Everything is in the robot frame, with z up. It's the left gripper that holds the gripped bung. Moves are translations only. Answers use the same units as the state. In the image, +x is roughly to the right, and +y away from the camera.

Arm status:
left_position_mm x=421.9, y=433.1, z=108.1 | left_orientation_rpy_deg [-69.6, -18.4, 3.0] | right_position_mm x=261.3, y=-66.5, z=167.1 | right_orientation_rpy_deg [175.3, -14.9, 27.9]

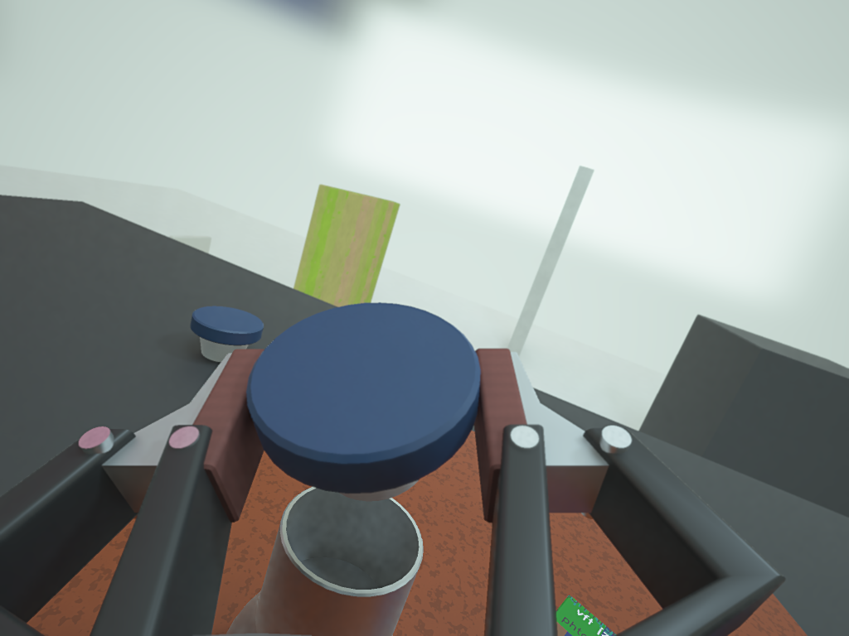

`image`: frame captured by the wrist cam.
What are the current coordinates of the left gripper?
x=421.9, y=433.1, z=108.1
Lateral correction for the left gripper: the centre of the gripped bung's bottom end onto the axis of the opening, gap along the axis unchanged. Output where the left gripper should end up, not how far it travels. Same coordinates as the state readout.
x=423.1, y=432.8, z=108.1
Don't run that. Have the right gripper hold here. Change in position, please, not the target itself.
x=0.0, y=0.0, z=0.0
